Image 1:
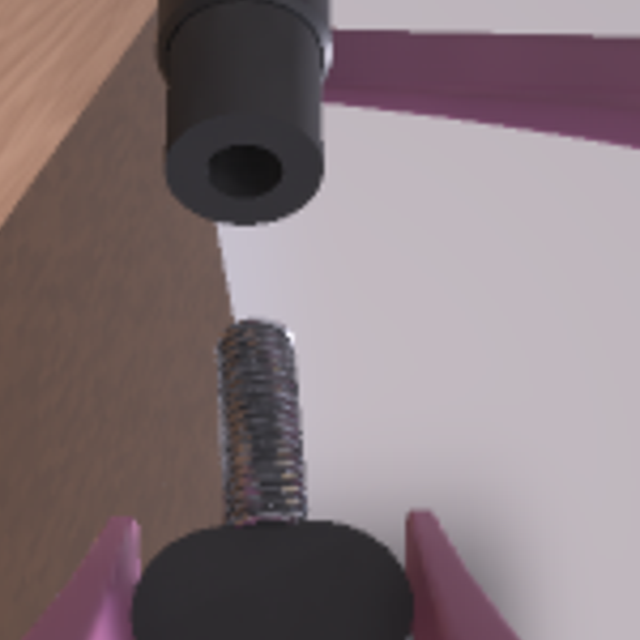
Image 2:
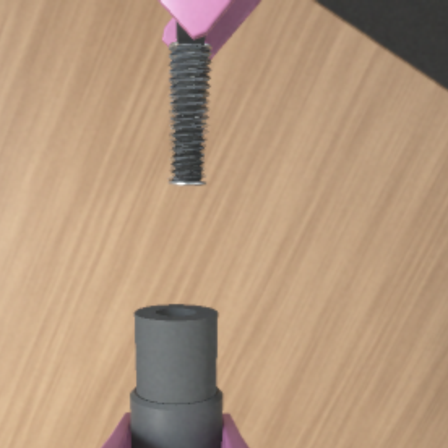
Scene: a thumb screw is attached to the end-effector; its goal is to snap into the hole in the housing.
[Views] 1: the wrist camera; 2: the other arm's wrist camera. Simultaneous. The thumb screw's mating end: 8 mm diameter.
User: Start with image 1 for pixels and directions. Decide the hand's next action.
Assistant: Tilt the thumb screw's tail end 3° to the left, pivoting on its tip. Move the thumb screw 1 mm to the left and 2 mm further from the camera. Then guide it straight in.
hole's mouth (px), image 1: [244, 171]
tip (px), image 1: [254, 341]
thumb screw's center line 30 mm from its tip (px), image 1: [271, 604]
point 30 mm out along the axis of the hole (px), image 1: [244, 394]
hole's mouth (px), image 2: [176, 312]
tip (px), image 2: [187, 184]
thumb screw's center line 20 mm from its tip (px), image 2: [190, 66]
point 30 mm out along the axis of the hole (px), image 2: [175, 157]
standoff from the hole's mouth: 25 mm
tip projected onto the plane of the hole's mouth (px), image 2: [187, 313]
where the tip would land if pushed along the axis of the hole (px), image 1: [254, 156]
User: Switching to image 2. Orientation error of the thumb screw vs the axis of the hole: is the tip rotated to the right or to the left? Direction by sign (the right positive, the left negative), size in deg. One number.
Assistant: -1
